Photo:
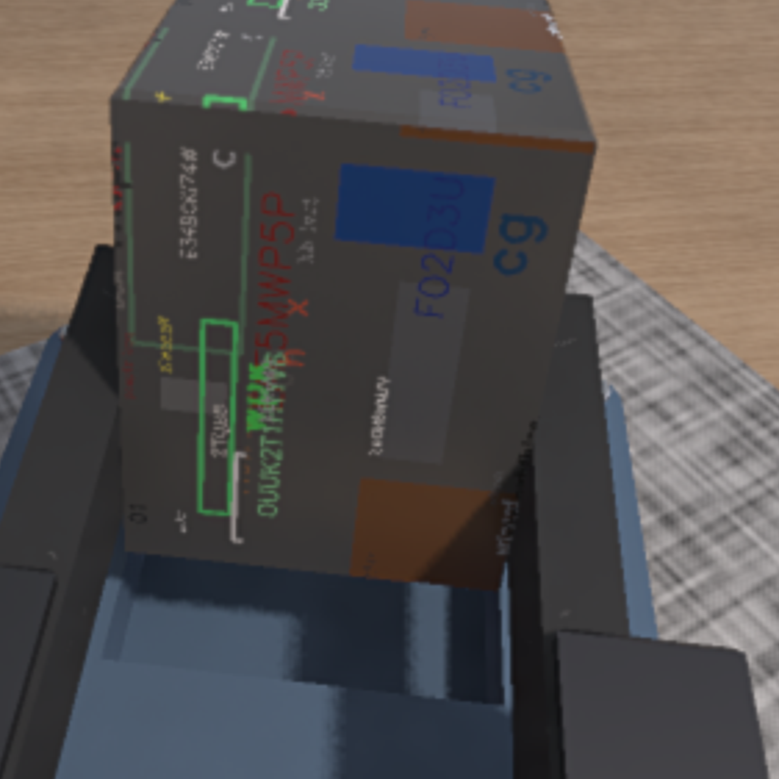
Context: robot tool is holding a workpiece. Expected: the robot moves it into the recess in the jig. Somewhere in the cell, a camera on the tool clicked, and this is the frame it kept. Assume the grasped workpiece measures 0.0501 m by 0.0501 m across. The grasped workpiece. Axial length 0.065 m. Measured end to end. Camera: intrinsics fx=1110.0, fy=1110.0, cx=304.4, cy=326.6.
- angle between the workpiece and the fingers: 104 degrees
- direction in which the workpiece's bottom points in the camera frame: [-0.06, 0.84, 0.54]
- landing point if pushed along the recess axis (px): [319, 508]
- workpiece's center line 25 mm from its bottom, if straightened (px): [335, 338]
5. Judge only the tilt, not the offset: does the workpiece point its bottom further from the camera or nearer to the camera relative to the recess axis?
nearer
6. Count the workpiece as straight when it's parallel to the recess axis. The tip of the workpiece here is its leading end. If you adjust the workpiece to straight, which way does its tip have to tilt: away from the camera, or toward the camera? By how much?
Away from the camera, 11 degrees
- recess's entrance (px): [319, 519]
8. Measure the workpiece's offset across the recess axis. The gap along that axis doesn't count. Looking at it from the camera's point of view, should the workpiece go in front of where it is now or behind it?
front
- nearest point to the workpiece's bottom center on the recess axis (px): [324, 468]
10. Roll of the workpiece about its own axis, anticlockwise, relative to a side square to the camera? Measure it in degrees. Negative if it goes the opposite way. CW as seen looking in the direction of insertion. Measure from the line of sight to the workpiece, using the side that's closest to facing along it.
-1
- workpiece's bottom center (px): [324, 457]
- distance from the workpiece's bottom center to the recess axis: 0.0021 m
